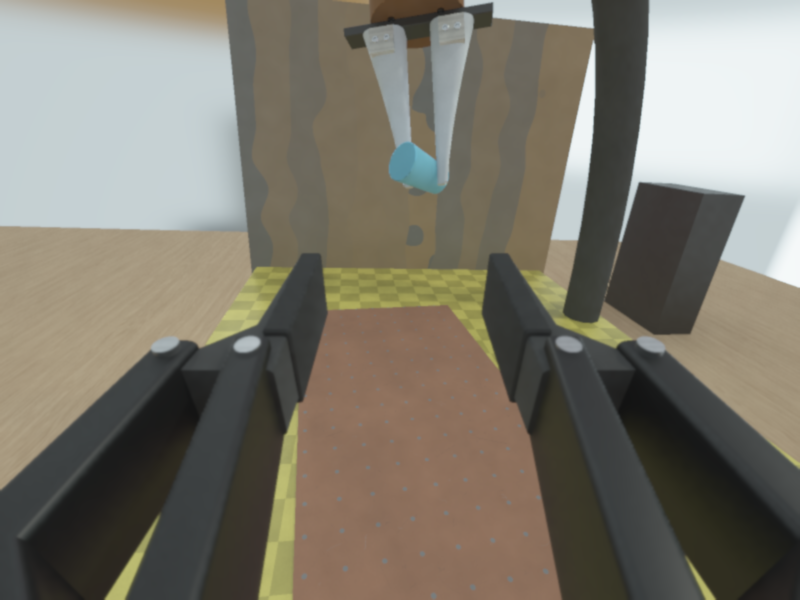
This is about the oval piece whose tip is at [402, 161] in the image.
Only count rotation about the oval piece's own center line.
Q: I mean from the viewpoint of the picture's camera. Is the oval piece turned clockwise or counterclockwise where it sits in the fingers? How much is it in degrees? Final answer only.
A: clockwise, 31°
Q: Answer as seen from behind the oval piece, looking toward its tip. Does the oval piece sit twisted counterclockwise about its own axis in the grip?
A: yes
